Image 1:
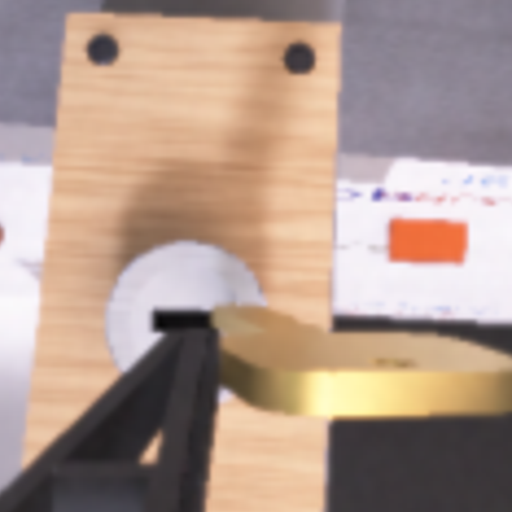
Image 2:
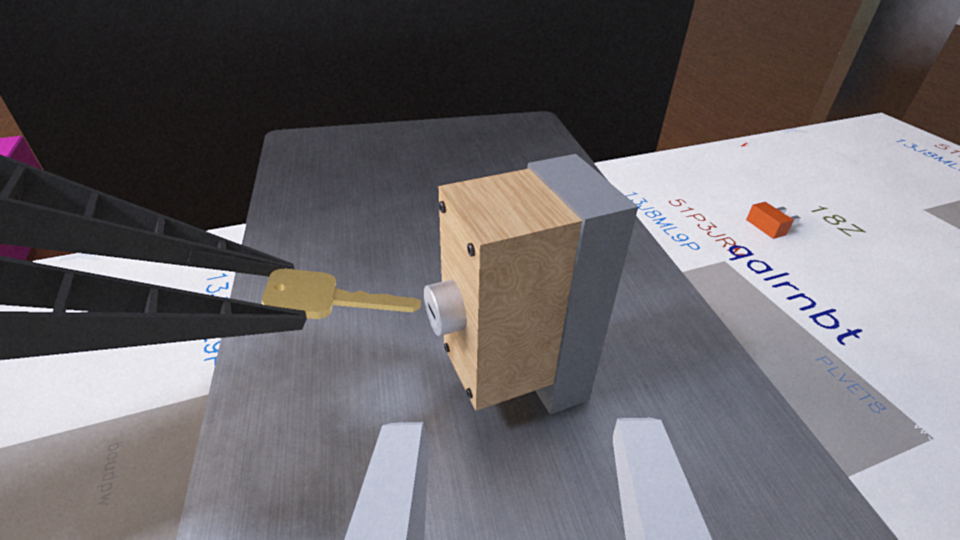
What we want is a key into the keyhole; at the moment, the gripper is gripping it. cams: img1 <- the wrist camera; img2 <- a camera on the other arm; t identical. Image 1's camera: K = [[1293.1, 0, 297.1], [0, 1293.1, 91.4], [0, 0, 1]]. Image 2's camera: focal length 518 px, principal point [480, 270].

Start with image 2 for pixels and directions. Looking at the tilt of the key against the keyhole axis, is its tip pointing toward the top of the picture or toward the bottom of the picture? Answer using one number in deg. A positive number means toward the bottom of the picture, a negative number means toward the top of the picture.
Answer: +20

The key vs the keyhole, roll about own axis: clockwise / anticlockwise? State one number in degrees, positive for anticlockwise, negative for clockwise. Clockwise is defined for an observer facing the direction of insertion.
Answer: +3

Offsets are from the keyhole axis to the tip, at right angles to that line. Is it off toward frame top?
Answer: Yes

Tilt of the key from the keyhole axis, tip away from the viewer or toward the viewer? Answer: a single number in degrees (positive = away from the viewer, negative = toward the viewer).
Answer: -4

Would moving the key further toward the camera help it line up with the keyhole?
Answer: Yes
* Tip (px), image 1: [238, 312]
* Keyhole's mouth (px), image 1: [186, 321]
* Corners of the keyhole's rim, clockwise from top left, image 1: [152, 307], [221, 310], [220, 335], [150, 332]
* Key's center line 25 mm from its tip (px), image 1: [297, 339]
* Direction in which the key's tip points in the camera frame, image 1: [-0.29, 0.05, 0.96]
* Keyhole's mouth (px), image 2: [431, 311]
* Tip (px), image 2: [420, 304]
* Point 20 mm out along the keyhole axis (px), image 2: [381, 325]
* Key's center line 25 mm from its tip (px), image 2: [355, 298]
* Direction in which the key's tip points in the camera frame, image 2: [0.97, 0.11, 0.22]
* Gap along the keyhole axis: 2.5 mm
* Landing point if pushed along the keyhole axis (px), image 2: [426, 302]
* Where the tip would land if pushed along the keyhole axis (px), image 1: [238, 315]
